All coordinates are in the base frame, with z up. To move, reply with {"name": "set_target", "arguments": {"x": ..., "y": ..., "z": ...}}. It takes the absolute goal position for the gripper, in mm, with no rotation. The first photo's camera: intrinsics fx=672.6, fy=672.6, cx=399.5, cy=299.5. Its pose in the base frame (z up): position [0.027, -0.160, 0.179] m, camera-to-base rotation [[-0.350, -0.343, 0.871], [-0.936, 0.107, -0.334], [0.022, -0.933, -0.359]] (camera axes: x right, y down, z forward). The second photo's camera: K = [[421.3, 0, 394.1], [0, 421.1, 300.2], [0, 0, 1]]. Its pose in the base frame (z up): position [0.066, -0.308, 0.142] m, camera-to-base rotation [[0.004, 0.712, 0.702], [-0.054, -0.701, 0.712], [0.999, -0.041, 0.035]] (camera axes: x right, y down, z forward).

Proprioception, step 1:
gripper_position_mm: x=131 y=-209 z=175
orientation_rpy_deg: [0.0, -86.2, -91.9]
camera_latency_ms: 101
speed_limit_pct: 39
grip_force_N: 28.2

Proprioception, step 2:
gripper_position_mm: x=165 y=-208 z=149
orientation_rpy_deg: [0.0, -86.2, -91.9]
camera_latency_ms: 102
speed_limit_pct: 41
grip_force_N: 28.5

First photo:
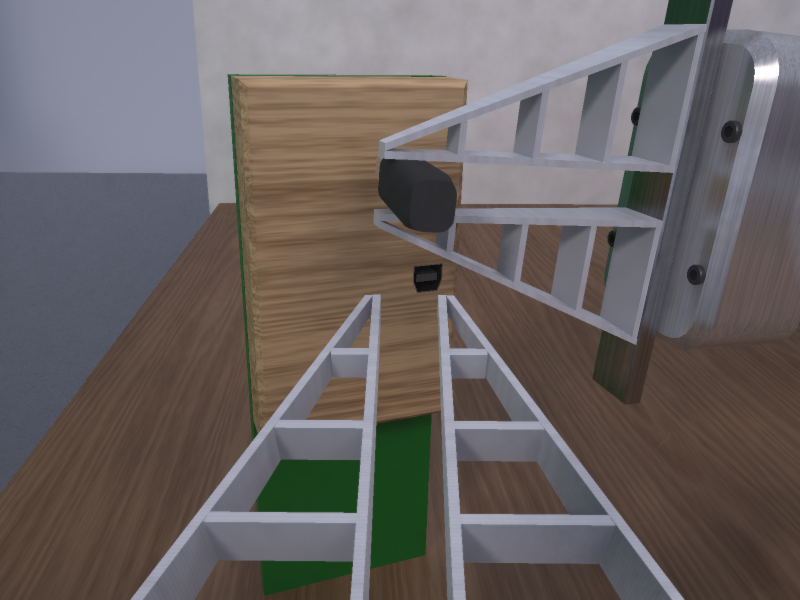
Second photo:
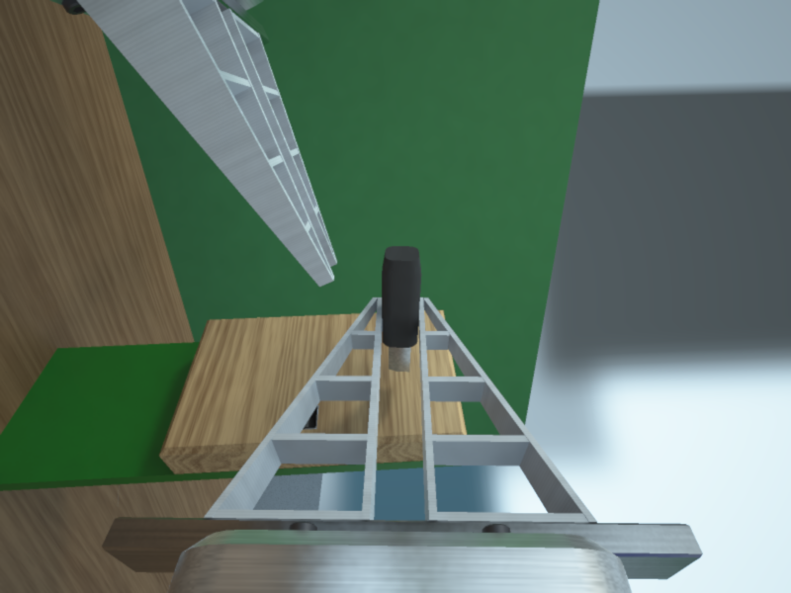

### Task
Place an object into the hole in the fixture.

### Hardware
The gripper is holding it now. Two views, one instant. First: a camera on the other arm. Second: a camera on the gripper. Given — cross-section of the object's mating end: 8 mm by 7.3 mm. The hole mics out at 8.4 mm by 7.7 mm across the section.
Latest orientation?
[0.0, -86.2, -91.9]

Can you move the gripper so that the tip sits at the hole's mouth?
{"name": "set_target", "arguments": {"x": 173, "y": -223, "z": 116}}
